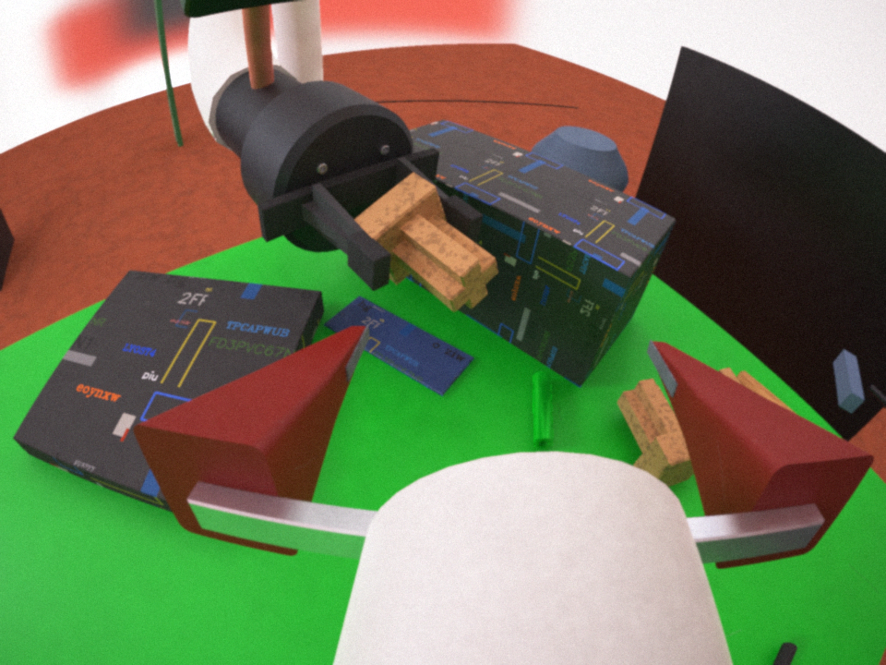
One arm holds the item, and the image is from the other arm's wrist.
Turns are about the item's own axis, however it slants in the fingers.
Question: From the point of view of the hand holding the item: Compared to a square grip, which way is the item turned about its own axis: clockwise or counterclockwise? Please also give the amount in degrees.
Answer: Clockwise, 24 degrees

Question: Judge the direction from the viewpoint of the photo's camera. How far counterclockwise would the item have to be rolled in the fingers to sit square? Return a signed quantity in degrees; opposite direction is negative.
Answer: -24
